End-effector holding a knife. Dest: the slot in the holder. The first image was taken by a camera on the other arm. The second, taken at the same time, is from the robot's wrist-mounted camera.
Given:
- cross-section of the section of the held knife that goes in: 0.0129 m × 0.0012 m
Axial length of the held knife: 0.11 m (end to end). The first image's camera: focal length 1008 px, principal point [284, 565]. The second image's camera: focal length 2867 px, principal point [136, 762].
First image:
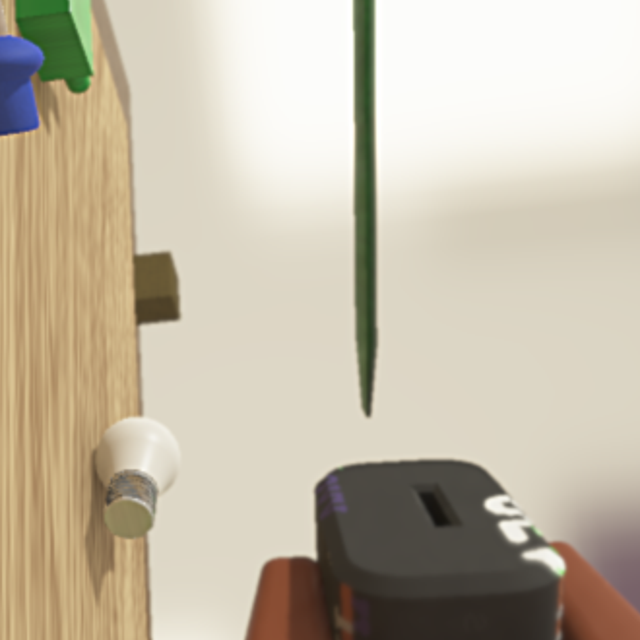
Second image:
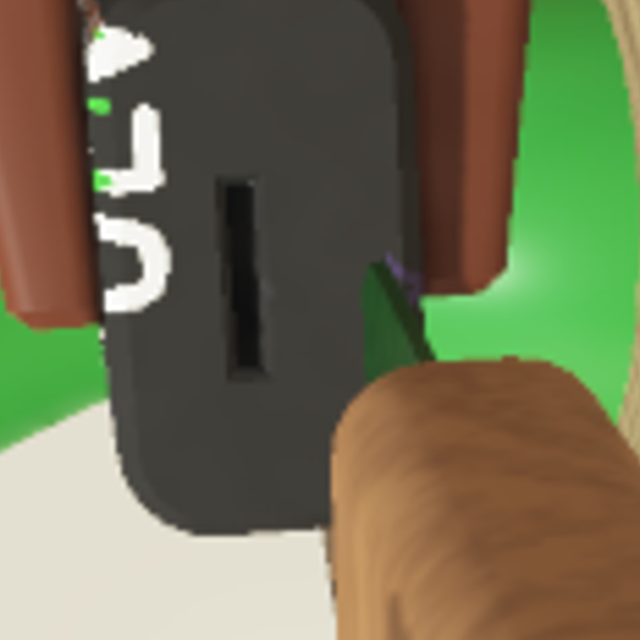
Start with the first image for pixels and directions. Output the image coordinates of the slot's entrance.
[434, 504]
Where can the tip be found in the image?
[366, 412]
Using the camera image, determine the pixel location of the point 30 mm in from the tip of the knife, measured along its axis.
[364, 119]
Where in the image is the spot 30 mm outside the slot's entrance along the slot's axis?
[438, 227]
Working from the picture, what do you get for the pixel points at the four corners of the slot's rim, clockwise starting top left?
[416, 486], [432, 485], [455, 523], [437, 524]
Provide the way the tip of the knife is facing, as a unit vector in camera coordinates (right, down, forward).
[0.03, 0.94, 0.34]
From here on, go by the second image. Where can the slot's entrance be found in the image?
[245, 279]
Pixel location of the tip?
[367, 326]
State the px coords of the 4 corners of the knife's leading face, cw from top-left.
[362, 287], [370, 286], [372, 365], [364, 366]
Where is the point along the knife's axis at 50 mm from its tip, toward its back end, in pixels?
[471, 557]
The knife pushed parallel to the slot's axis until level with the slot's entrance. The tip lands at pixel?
[350, 296]
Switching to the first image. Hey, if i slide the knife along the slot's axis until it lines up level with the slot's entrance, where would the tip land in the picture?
[367, 502]
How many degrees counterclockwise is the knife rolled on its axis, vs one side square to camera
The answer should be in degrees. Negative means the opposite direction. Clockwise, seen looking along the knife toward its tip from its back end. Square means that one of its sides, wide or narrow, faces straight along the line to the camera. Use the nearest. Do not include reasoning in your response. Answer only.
6
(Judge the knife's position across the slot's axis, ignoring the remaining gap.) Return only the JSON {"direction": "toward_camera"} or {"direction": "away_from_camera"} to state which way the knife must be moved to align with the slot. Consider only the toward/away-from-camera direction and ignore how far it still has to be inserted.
{"direction": "toward_camera"}
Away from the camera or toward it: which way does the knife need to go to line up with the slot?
toward
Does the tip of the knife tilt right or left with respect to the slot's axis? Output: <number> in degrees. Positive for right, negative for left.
0
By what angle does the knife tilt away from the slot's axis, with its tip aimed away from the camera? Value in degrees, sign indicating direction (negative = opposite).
-2
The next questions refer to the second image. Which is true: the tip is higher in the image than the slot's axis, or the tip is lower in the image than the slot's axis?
lower
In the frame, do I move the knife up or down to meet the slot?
up
